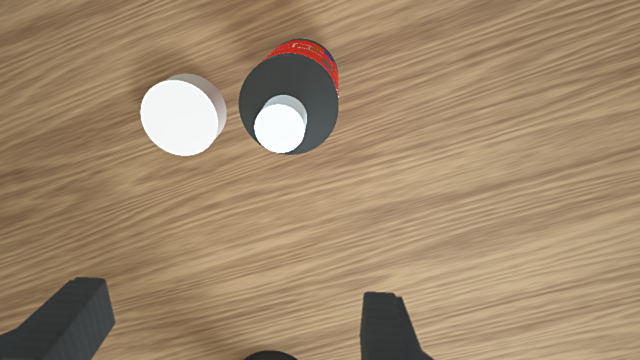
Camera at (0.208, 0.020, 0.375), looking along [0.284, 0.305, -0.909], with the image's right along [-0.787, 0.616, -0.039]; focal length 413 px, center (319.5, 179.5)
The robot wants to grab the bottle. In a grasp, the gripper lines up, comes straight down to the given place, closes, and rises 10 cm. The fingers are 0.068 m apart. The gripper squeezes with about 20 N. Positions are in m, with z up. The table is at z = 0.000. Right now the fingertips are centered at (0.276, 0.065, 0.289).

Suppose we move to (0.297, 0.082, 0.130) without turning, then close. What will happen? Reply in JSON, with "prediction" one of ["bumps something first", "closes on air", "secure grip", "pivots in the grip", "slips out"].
{"prediction": "closes on air"}
